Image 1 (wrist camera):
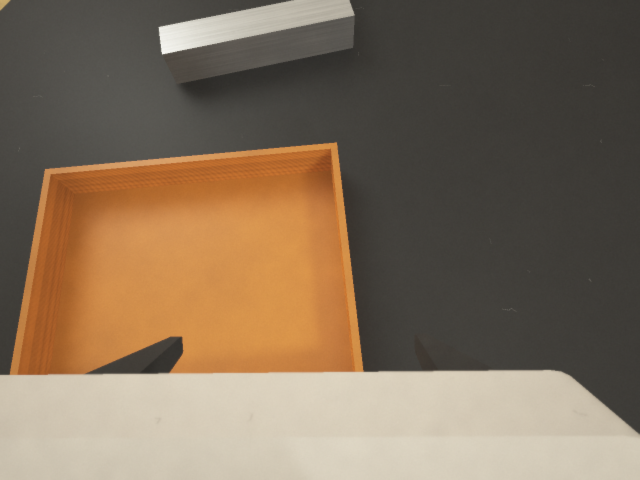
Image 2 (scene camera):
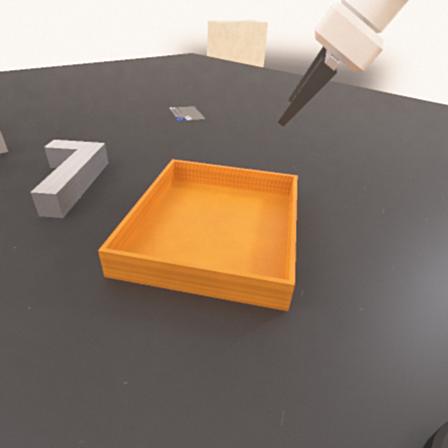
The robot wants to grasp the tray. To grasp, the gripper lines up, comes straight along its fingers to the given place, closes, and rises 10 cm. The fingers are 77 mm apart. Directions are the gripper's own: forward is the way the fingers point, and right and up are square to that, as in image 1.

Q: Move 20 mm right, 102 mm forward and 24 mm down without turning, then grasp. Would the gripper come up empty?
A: No

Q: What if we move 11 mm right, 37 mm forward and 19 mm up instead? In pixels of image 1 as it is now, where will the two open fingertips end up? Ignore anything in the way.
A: (236, 265) and (424, 262)

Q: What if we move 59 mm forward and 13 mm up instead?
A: (224, 268) and (390, 265)

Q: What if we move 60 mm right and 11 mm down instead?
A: (363, 374) and (597, 372)

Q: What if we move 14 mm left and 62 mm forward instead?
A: (198, 293) and (359, 290)

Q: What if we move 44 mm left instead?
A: (54, 345) and (282, 343)

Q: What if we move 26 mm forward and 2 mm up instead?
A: (206, 314) and (402, 311)

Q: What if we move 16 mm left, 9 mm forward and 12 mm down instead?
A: (151, 366) and (365, 364)
